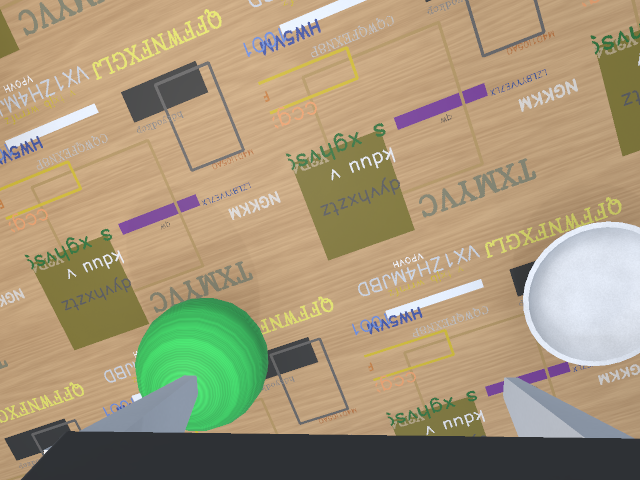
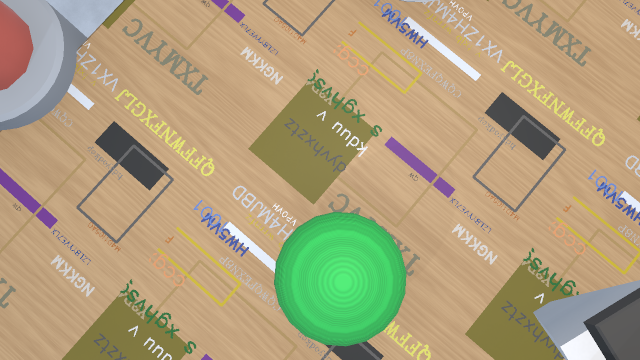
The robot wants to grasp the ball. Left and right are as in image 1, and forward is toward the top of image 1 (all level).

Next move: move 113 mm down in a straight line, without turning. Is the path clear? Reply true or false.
true
